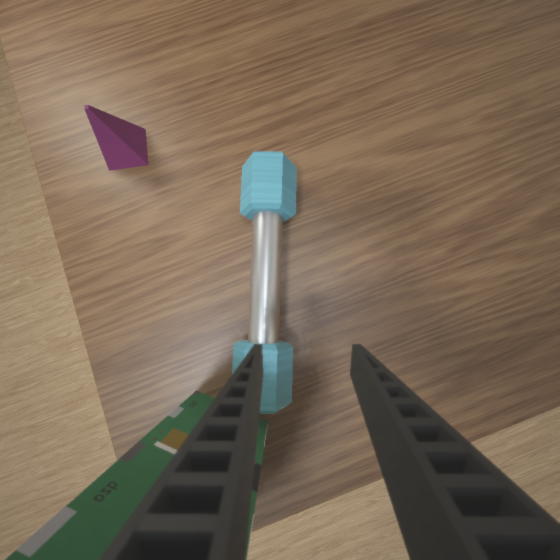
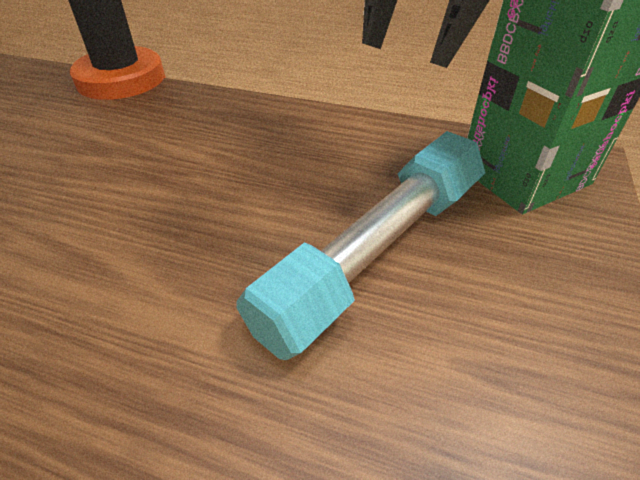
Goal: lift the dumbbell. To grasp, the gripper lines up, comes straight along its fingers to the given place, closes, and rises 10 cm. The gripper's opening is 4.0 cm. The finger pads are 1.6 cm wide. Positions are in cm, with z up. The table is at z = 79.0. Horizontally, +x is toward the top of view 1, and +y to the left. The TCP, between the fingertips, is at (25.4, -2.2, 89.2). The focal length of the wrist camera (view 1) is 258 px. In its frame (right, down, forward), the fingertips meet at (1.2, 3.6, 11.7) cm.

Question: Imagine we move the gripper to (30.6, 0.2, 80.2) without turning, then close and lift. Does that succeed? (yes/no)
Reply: yes

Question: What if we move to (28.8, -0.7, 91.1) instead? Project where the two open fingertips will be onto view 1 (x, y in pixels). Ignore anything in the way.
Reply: (221, 281) and (322, 280)

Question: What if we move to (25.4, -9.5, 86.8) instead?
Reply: (401, 352) and (476, 351)

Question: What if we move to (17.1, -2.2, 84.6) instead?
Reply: (268, 490) and (336, 491)

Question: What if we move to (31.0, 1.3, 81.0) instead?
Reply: (228, 268) and (278, 267)
